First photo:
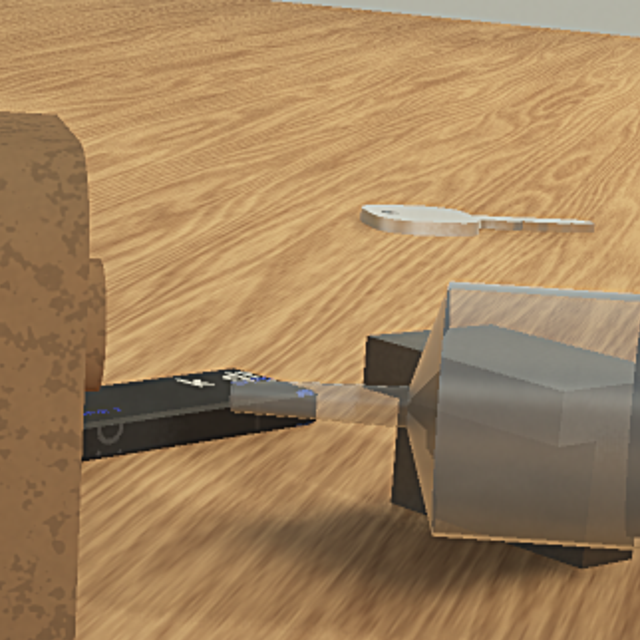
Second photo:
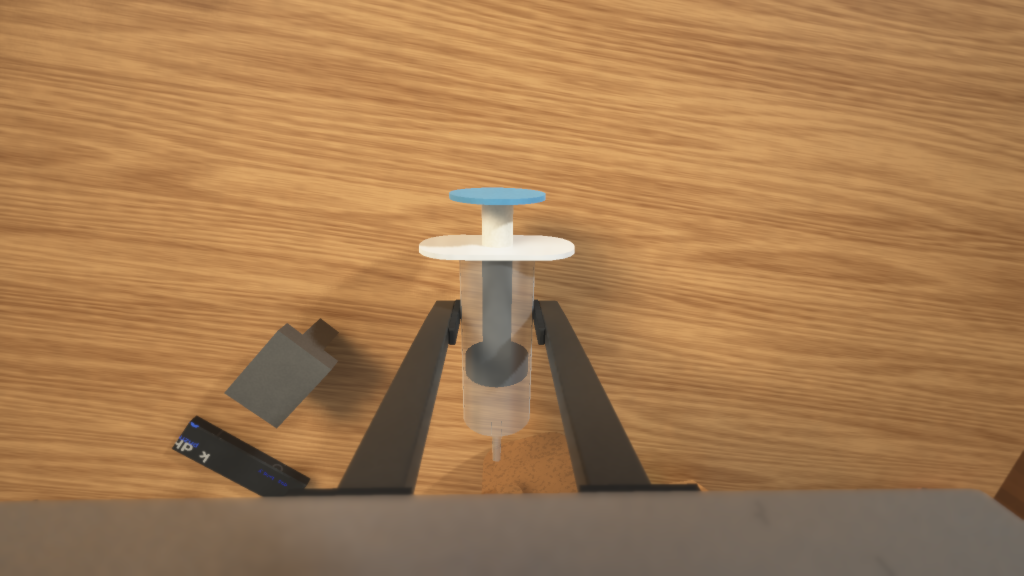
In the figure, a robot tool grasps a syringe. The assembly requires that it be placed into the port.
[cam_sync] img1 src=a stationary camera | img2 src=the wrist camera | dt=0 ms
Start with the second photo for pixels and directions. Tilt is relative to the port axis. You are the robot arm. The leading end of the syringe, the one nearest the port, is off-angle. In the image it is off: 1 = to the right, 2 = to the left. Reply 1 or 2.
2
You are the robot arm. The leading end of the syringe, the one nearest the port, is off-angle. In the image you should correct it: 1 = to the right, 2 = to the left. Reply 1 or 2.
1
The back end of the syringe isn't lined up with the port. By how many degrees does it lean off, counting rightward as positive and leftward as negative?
+16°
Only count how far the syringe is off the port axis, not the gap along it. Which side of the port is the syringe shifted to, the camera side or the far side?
The far side, 5.9 mm.
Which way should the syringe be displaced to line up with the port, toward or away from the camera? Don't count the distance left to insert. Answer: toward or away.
toward
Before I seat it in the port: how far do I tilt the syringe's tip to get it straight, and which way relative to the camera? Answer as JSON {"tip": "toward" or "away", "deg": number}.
{"tip": "toward", "deg": 6}
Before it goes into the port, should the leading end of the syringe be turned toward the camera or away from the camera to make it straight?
toward
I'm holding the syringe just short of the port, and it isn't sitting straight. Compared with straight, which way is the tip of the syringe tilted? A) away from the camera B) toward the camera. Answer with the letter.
A
